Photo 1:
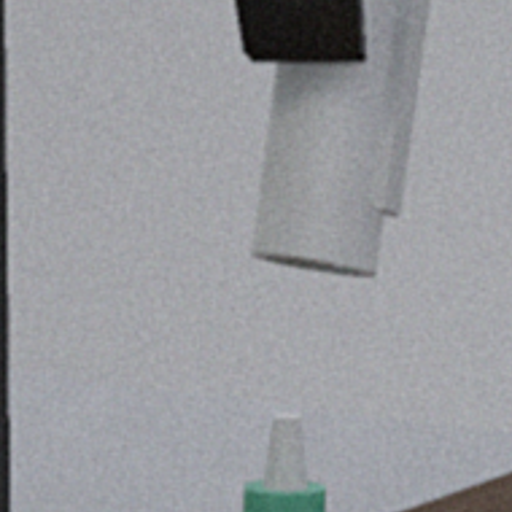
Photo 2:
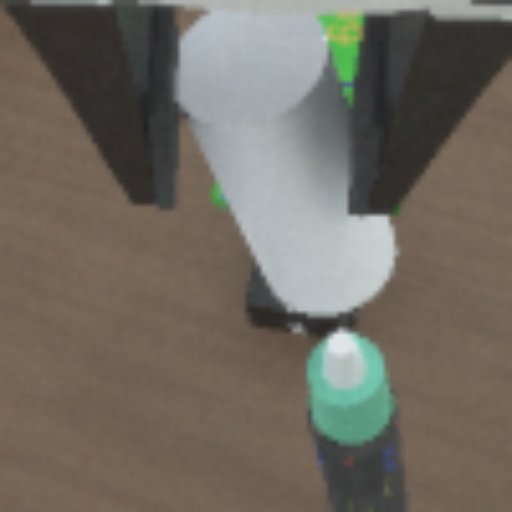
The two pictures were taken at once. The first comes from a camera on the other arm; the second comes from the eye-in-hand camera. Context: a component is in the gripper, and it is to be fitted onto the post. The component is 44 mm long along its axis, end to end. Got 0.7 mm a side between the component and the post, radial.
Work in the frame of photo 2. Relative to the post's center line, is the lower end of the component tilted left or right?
right
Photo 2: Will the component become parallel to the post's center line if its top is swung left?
no
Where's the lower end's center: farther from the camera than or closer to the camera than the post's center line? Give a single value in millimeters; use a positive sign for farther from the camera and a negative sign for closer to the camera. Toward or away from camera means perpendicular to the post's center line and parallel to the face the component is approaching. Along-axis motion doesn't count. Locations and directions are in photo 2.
3
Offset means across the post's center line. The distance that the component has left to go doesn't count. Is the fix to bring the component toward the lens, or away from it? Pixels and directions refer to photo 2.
Toward the lens, 3 mm.
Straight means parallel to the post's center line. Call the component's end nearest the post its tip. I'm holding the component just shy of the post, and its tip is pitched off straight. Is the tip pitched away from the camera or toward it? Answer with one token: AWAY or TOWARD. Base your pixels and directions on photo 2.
TOWARD
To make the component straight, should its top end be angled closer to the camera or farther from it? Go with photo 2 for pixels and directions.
It should be angled closer to the camera.
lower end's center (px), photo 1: [313, 266]
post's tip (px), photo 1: [287, 416]
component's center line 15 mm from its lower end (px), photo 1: [327, 166]
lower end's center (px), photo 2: [330, 257]
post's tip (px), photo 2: [340, 343]
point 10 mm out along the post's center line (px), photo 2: [335, 316]
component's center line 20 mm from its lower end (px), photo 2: [297, 178]
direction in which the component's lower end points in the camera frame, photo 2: [0.26, 0.45, 0.85]
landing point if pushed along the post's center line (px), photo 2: [341, 323]
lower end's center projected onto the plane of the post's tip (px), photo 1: [308, 417]
